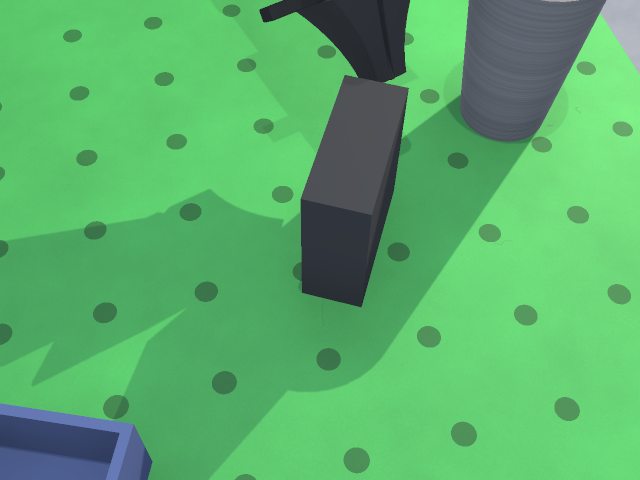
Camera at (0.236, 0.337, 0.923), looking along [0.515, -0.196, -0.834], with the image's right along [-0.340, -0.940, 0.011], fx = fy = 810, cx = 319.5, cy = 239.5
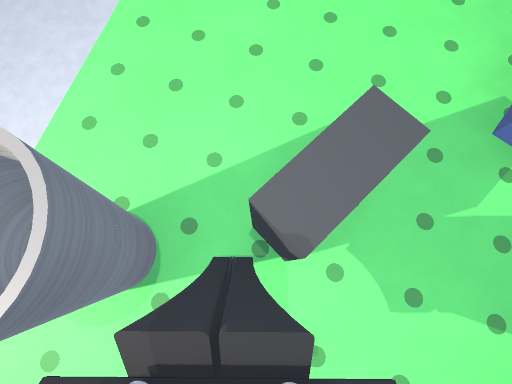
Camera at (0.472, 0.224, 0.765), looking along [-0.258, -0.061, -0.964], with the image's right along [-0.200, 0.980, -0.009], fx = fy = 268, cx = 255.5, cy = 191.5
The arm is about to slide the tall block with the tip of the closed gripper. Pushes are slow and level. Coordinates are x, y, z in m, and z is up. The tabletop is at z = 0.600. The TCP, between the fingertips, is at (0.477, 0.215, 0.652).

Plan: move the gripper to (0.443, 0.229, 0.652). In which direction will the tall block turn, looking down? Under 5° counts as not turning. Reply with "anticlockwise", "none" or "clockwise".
clockwise
